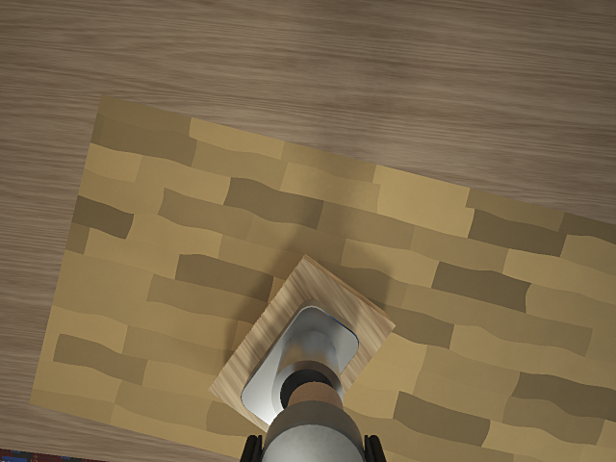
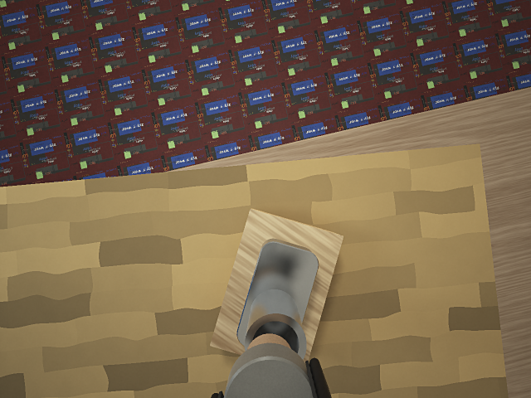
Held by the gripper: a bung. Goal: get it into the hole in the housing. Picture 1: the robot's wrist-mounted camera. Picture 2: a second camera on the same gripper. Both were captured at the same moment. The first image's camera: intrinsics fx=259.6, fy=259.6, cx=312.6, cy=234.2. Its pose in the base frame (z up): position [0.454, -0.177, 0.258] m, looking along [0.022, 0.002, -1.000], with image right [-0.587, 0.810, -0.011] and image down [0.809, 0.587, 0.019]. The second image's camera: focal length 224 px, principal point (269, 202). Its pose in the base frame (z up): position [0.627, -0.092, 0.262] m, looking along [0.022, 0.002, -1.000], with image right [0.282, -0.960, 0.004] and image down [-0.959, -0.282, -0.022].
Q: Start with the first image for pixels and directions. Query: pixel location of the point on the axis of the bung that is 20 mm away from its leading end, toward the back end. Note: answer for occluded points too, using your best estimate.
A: (314, 438)

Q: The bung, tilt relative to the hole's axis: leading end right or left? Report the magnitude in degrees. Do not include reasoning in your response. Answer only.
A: 1° right

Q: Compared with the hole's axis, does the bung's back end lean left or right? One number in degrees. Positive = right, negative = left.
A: -1

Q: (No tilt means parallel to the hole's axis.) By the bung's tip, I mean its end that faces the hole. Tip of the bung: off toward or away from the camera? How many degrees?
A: Toward, 3°

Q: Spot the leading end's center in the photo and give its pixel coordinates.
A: (315, 408)

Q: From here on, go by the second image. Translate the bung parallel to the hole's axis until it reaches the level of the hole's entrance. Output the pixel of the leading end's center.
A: (269, 347)

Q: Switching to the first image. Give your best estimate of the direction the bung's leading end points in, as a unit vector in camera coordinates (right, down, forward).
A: [0.04, -0.06, 1.00]

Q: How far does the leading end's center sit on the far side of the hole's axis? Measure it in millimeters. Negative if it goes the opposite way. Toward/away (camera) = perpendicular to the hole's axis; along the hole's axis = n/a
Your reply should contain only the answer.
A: -0.4

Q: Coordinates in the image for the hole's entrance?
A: (307, 396)

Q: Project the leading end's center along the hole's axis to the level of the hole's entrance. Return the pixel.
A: (315, 395)

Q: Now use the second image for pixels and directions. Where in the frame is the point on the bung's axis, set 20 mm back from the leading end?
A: (269, 380)

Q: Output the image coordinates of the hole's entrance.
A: (275, 344)

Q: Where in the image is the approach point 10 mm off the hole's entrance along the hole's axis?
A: (276, 354)

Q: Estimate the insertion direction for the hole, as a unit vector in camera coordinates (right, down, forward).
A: [0.00, 0.02, 1.00]

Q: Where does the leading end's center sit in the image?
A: (269, 358)

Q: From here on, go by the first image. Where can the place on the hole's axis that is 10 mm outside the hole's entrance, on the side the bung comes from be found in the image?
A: (306, 407)

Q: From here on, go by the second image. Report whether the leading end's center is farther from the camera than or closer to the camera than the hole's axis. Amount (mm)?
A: 1.8 mm farther

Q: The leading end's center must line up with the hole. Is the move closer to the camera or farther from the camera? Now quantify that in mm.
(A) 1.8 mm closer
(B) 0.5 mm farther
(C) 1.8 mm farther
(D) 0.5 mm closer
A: A
